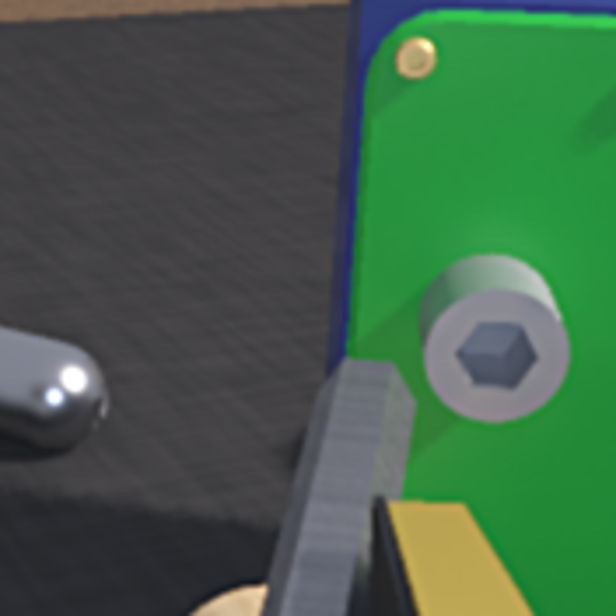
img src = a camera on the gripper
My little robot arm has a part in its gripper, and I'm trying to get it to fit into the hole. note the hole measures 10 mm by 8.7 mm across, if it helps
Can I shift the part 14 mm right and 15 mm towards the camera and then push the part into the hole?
No. That move goes the wrong way. Swing the part's tail end 9 degrees right and 4 degrees towards the camera, pivoting on its tip. Shift the part 14 mm right and 15 mm away from the camera. Then slide it straight in.
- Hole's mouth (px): (496, 356)
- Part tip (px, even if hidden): (367, 395)
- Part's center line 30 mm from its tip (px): (329, 572)
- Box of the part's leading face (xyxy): [327, 362, 407, 428]
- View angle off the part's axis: 30 degrees
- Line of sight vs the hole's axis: 23 degrees
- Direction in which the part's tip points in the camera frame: [0.19, -0.47, 0.86]
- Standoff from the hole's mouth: 38 mm
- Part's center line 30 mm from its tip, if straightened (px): (381, 542)
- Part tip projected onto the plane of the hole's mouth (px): (354, 267)
